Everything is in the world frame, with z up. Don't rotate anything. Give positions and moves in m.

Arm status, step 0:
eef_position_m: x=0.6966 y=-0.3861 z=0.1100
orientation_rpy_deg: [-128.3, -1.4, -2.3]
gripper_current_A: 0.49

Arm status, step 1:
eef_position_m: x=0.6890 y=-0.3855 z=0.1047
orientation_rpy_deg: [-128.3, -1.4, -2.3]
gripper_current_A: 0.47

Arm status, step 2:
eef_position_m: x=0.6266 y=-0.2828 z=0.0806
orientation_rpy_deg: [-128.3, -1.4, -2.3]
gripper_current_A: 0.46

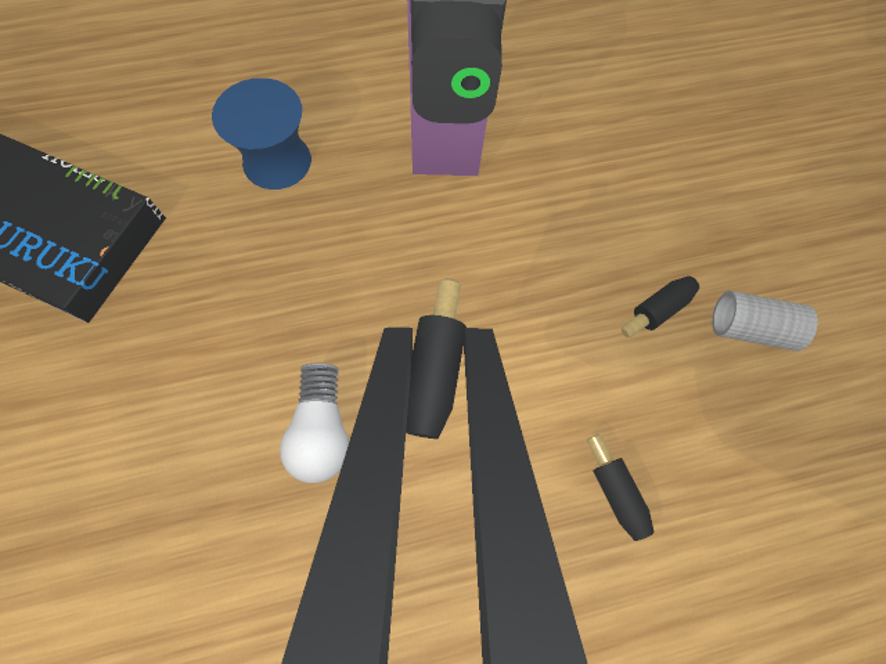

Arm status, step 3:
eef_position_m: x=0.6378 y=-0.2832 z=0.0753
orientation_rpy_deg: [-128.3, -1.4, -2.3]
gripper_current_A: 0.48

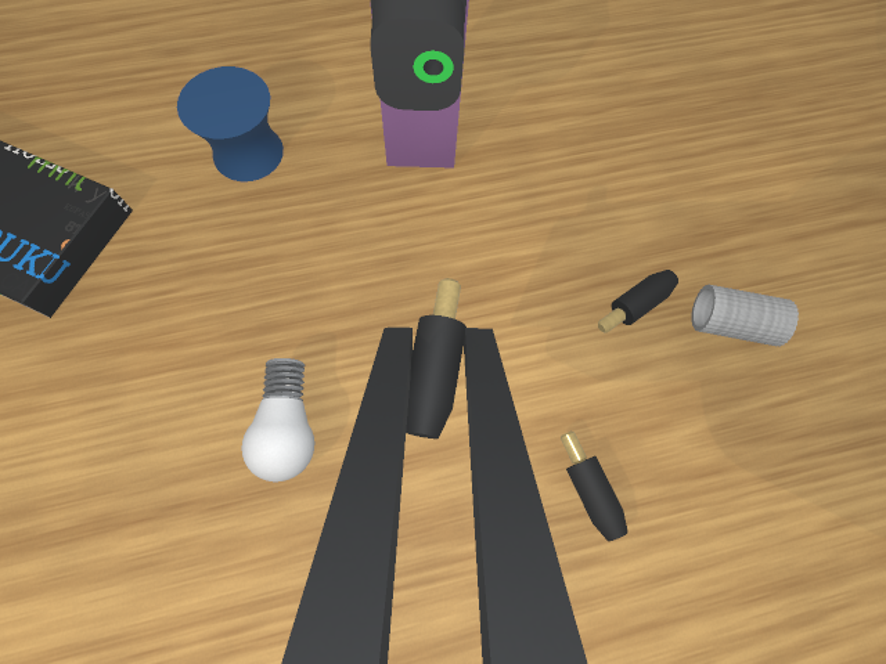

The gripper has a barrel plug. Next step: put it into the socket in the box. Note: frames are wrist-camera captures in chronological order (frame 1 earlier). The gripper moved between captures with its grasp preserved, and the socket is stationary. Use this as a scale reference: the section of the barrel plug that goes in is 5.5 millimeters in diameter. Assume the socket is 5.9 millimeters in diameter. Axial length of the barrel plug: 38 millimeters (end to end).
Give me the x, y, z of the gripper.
x=0.6378 y=-0.2832 z=0.0753
